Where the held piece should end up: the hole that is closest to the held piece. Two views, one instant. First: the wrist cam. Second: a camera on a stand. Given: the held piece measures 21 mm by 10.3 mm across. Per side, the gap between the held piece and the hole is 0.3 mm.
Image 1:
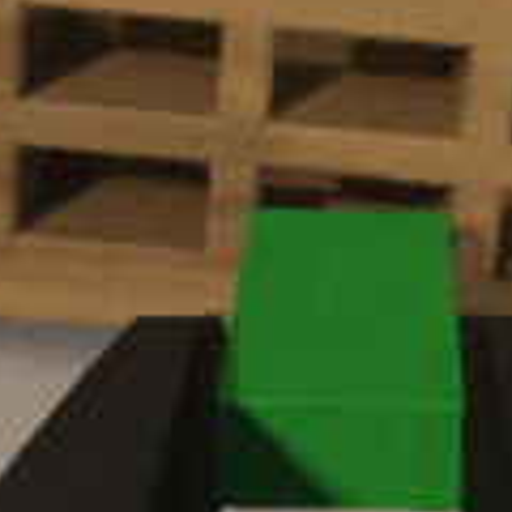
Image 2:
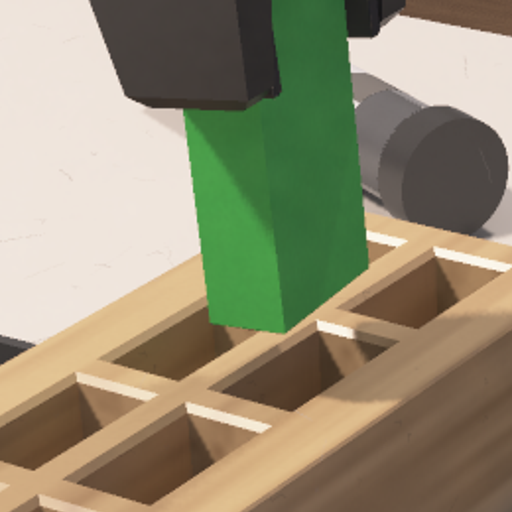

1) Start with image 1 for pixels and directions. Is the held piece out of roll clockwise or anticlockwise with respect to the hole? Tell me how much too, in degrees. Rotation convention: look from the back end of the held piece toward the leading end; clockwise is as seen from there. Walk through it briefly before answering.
Across its leading end, its midline runs from (251, 253) to (444, 254)
Matched to the hole, that would run from (251, 244) to (444, 263)
So it's rolled about 6° anticlockwise
Answer: anticlockwise, 6°
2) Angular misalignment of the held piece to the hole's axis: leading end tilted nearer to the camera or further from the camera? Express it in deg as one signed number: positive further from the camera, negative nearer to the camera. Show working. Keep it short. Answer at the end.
Leading end at (348, 253)
30 mm back along its center line: (342, 386)
If it were straight, that would be at (345, 402)
The difference has a component of 15.4 px nearer to the camera
At about 9.46 px/mm, that's 15.4 / 9.46 = 1.6 mm
Its back end leans asin(1.6 / 30) = 3° that way, so its leading end points further from the camera
Answer: 3
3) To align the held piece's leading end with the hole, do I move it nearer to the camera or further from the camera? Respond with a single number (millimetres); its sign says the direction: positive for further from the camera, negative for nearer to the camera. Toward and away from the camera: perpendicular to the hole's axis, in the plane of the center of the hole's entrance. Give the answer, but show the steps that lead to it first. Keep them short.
Image 1: leading end at (348, 253), hole at (353, 225)
Image 2: leading end at (291, 296), hole at (304, 364)
Let g be the gap along the axis, d the offset away from image 1's camera, and s the offset to the right in image 1
s ≈ -0.6 mm
In image 1 it looks 3.1 mm out along the axis: 0.44 g + 0.9 d = 3.1
In image 2 it looks 8.3 mm out along the axis: 0.91 g - 0.22 d + 0.36 s = 8.3
Solving: g = 9.1 mm, d = -1.0 mm
Answer: 1.0
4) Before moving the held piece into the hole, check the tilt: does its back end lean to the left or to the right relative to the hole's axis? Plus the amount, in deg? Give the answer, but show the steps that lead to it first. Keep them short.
Leading end at (348, 253)
30 mm back along its center line: (342, 386)
If it were straight, that would be at (345, 402)
The difference has a component of 3.5 px to the left
At about 10.87 px/mm, that's 3.5 / 10.87 = 0.3 mm
Its back end leans asin(0.3 / 30) = 1° that way, so its leading end points to the right
Answer: left, 1°
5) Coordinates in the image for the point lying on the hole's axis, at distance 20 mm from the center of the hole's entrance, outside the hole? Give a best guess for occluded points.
(353, 310)
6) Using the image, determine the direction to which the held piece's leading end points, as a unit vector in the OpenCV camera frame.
[0.02, -0.29, 0.96]
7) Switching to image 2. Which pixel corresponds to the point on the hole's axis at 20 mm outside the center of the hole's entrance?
(296, 211)
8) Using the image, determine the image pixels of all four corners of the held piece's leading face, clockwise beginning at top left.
(210, 324), (297, 259), (369, 269), (285, 335)
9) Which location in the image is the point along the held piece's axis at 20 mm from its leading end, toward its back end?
(273, 138)
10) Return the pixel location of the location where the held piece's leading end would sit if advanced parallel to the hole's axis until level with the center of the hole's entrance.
(295, 365)
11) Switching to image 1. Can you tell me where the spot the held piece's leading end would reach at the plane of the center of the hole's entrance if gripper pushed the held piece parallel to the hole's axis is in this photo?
(348, 217)
